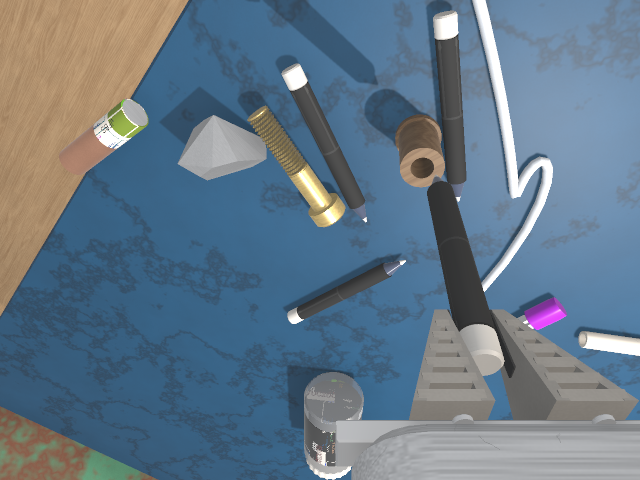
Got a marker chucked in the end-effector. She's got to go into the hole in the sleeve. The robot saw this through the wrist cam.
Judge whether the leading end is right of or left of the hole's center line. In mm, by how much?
6.5 mm right
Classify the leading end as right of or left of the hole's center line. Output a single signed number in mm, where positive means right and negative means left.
6.5
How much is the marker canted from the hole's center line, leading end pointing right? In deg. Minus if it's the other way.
-2
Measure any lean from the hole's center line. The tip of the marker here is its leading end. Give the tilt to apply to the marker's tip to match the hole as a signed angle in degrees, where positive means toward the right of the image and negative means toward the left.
+2°
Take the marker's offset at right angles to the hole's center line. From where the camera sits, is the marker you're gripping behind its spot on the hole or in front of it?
In front
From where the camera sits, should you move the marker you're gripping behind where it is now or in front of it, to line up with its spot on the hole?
Behind
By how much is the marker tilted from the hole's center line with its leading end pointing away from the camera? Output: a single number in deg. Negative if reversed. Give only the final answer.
-1
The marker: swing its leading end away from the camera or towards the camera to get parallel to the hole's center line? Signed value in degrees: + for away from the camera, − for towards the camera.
1
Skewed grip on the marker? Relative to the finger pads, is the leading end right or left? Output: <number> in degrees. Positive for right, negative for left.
5
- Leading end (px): (435, 175)
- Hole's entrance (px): (422, 168)
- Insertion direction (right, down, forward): [0.12, -0.60, 0.79]
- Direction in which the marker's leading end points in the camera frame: [0.09, -0.60, 0.79]
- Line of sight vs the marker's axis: 30°
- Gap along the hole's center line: 21.1 mm
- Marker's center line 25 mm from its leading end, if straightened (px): (440, 200)
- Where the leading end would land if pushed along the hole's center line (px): (432, 157)
